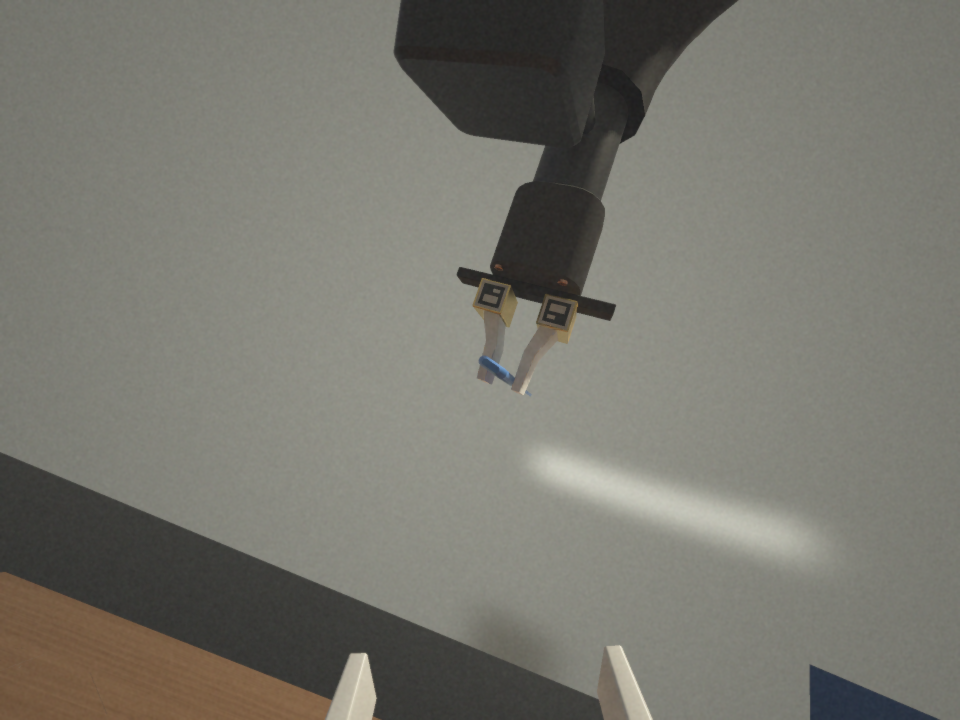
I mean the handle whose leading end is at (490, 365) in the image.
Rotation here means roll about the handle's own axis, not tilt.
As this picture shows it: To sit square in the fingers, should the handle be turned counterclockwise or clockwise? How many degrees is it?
17 deg counterclockwise
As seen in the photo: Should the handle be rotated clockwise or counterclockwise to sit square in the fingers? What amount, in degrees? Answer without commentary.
17 deg counterclockwise
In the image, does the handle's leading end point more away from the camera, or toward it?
toward
